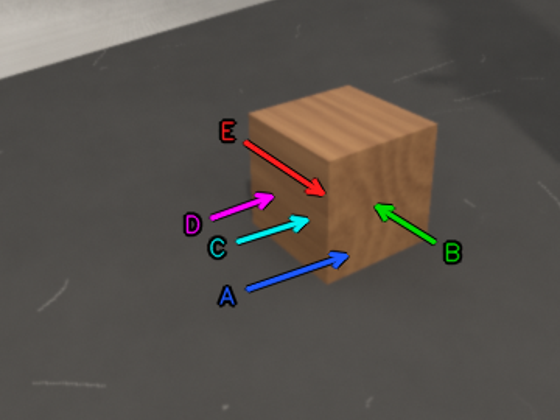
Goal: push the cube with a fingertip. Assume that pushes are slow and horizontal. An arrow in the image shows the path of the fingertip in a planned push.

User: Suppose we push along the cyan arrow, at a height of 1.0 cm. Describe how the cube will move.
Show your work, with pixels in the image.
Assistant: The push goes from (238, 241) to (305, 220).
In the image, it goes mostly right.
The center of mass is at (338, 176). Projected to the push's height, it's at (337, 210).
The push's line passes through the center of mass.
Pushing right, through the center of mass, slides it with almost no turn.
Answer: It slides along with almost no turn.
